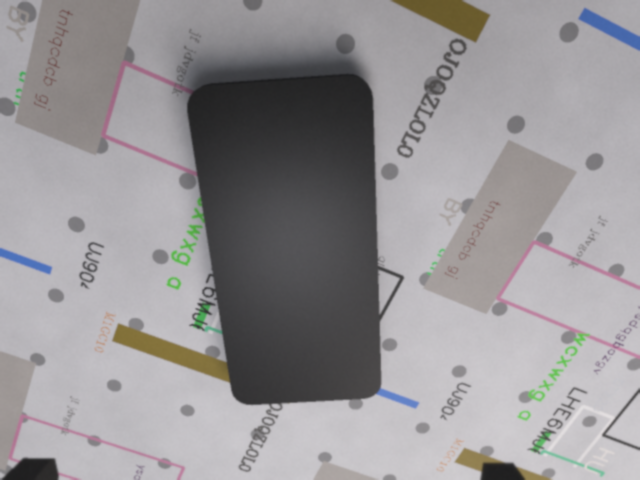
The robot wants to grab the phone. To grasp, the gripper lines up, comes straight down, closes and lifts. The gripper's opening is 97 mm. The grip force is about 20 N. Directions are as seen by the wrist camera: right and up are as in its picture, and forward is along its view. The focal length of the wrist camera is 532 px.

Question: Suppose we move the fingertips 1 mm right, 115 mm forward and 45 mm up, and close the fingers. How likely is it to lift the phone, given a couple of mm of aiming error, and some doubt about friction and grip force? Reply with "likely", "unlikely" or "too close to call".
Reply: likely

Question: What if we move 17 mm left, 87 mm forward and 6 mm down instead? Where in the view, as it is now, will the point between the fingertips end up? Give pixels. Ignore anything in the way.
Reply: (247, 388)

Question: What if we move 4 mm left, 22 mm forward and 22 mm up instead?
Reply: (261, 351)

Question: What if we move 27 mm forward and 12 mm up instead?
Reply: (278, 385)

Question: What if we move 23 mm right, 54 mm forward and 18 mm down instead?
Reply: (355, 452)

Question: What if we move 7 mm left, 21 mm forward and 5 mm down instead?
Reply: (250, 453)

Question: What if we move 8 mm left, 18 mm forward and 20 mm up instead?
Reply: (245, 365)

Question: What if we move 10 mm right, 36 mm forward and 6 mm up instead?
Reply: (316, 395)
